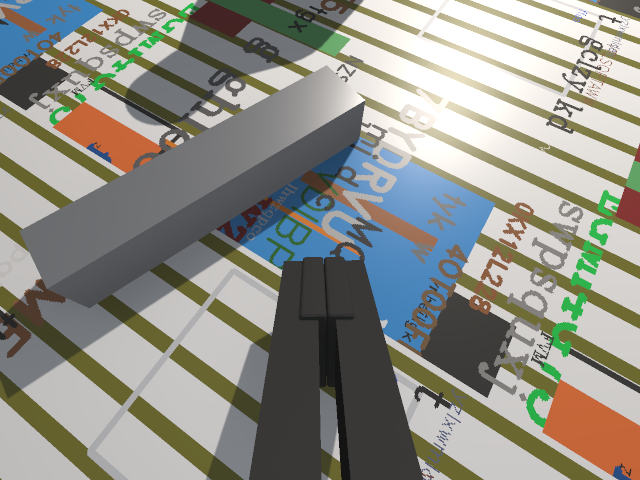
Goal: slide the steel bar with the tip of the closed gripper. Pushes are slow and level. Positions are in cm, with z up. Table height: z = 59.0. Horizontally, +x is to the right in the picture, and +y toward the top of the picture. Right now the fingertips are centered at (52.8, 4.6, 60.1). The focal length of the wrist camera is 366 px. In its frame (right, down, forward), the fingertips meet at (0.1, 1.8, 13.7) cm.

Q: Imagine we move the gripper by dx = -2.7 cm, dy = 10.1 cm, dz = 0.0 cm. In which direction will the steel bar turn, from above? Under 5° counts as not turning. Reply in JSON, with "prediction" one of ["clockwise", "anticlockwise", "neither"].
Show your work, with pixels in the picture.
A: The push goes from (323, 288) to (268, 90).
In the picture, it goes mostly up.
The center of mass is at (216, 177).
The push's line passes right of the center of mass.
Pushing up, right of the center of mass, turns it counterclockwise.
Answer: {"prediction": "anticlockwise"}
